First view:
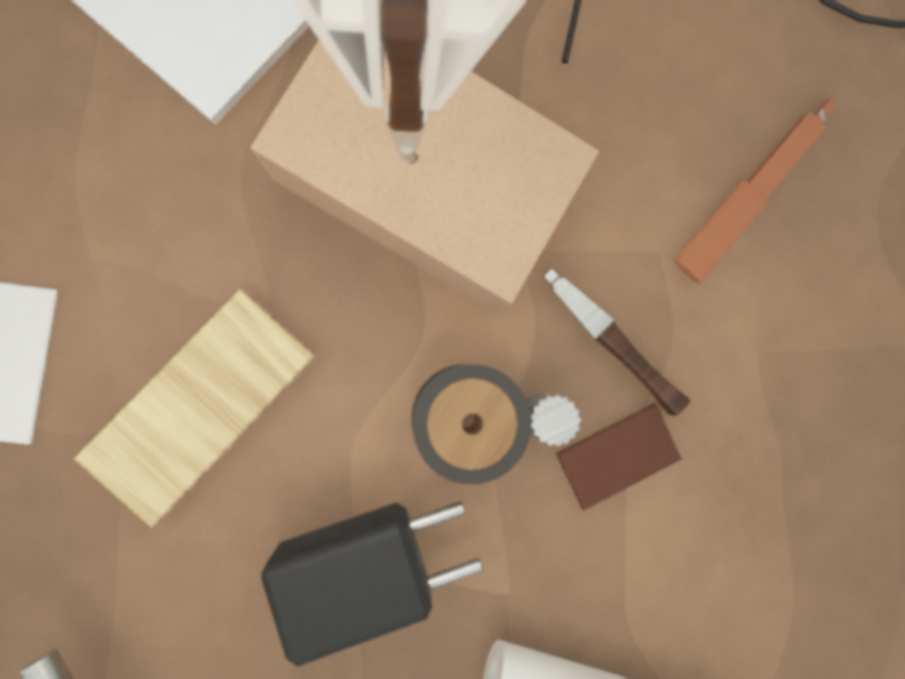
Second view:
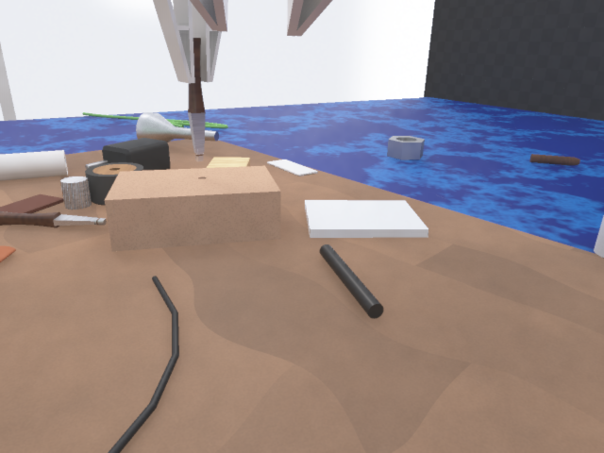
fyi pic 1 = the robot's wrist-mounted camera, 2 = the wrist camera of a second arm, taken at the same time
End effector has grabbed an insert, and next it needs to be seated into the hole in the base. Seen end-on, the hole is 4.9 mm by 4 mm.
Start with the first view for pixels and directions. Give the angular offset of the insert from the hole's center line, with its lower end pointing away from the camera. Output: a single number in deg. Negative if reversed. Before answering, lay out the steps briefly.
Lower end at [406, 155]
50 mm back along its center line: [405, 65]
If it were straight, that would be at [409, 56]
The difference has a component of 8.8 px closer to the camera
At about 5.14 px/mm, that's 8.8 / 5.14 = 1.7 mm
Its top leans asin(1.7 / 50) = 2° that way, so its lower end points farther from the camera
Final answer: +2
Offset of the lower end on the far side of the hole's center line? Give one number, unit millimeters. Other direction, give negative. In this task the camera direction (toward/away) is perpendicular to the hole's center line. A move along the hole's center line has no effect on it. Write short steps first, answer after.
The first view: lower end at [406, 155], hole at [410, 156]
The second view: lower end at [199, 160], hole at [202, 178]
Let g be the gap along the axis, d the offset away from the first view's camera, and s the offset to the right in the first view
s ≈ -1.1 mm
In the first view it looks 0.1 mm out along the axis: 0.35 g + 0.93 d + 0.01 s = 0.1
In the second view it looks 10.0 mm out along the axis: 0.96 g - 0.24 d - 0.13 s = 10.0
Solving: g = 9.4 mm, d = -3.4 mm
Final answer: -3.4
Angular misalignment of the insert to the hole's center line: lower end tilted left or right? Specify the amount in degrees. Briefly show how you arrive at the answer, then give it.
Lower end at [406, 155]
50 mm back along its center line: [405, 65]
If it were straight, that would be at [409, 56]
The difference has a component of 4.5 px left
At about 5.29 px/mm, that's 4.5 / 5.29 = 0.9 mm
Its top leans asin(0.9 / 50) = 1° that way, so its lower end points right
Final answer: 1° right
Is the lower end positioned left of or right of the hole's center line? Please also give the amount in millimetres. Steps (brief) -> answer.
Lower end at [406, 155], hole at [410, 156]
Gap along the axis ≈ 9.4 mm
Pushed straight in, it lands at [406, 167]
Its miss has a component of 3.7 px left
Scale that way ≈ 3.37 px/mm
Offset = 3.7 / 3.37 = 1.1 mm
Final answer: 1.1 mm left
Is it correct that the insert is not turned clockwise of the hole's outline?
Yes
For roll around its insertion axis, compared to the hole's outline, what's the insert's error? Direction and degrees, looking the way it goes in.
Counterclockwise 29°
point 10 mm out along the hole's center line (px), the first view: [411, 142]
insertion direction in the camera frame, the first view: [-0.09, 0.04, 0.99]
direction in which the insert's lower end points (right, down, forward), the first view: [-0.08, 0.01, 1.00]
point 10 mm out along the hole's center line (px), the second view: [201, 161]
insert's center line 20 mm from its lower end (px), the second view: [197, 126]
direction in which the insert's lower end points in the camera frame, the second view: [-0.01, 0.94, 0.33]
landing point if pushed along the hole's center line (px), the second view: [200, 176]
